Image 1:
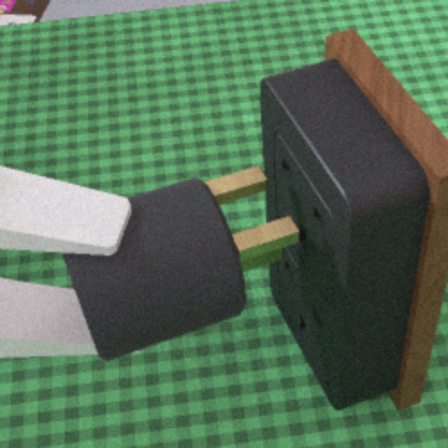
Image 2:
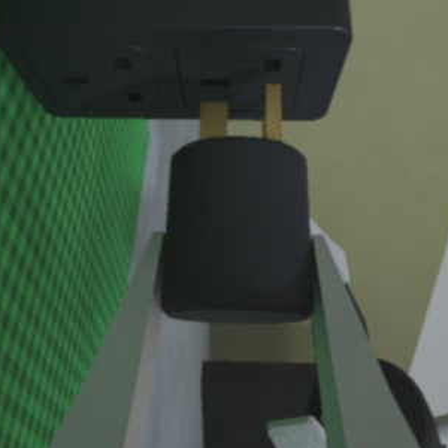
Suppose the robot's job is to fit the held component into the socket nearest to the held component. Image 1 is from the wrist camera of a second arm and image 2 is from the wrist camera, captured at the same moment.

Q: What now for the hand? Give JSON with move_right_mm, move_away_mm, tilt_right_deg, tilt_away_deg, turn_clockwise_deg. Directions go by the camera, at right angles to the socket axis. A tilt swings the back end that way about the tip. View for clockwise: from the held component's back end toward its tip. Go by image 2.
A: {"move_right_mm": -0.1, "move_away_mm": -0.3, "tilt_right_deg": 0, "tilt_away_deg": 0, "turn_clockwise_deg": 0}
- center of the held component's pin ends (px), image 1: (280, 226)
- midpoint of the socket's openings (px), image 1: (302, 218)
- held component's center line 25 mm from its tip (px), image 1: (198, 253)
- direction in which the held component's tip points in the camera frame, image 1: [0.92, -0.33, 0.21]
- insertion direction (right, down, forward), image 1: [0.92, -0.33, 0.21]
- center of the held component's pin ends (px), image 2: (239, 104)
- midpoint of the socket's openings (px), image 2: (239, 82)
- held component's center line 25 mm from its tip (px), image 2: (238, 183)
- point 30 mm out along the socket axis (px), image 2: (238, 176)
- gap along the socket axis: 0.71 cm
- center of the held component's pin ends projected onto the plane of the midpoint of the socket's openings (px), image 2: (239, 83)
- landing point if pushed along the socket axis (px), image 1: (303, 219)

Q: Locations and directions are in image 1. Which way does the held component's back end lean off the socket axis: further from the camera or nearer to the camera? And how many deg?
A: 0.0 deg
